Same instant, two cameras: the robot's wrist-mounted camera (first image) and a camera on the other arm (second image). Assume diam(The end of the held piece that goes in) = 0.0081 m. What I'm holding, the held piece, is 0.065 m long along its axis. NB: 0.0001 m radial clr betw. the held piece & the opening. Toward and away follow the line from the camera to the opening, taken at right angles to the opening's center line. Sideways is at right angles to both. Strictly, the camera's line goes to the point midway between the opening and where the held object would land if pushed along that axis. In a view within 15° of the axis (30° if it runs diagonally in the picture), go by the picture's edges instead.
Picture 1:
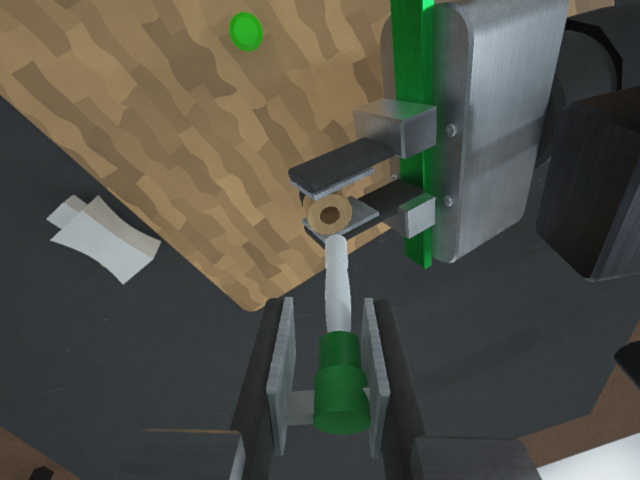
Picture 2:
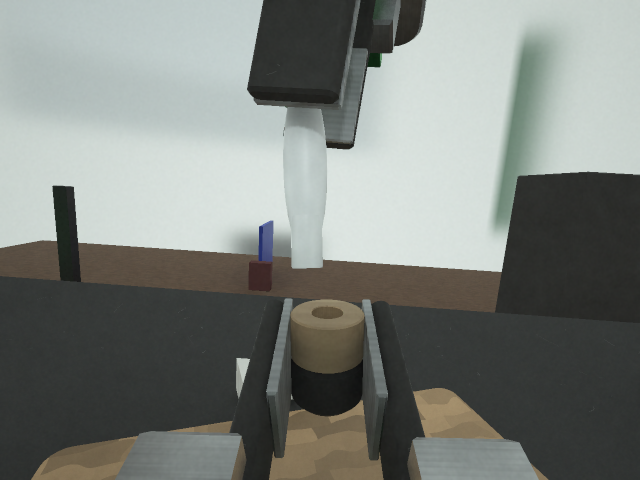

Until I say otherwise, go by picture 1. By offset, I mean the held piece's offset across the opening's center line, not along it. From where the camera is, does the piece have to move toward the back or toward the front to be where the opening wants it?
front

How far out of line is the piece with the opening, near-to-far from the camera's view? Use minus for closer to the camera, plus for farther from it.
+4.9 mm

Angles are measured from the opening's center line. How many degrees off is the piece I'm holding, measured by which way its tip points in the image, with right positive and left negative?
13.5°

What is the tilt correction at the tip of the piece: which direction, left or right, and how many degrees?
Left, 13.5°
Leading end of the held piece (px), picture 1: (336, 242)
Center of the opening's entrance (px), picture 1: (330, 215)
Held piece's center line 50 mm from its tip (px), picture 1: (339, 362)
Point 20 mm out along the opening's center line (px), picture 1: (342, 243)
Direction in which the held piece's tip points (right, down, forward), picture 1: [0.02, -0.63, 0.78]
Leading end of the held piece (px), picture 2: (307, 267)
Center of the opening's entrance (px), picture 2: (327, 312)
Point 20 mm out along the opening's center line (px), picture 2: (327, 235)
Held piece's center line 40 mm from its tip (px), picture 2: (304, 117)
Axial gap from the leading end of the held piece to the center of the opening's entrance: 11.4 mm
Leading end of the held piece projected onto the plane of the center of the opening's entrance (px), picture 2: (307, 309)
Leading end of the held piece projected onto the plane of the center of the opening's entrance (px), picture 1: (329, 227)

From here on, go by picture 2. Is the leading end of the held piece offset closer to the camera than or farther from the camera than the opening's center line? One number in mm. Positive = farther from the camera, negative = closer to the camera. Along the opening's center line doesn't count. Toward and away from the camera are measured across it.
1.5
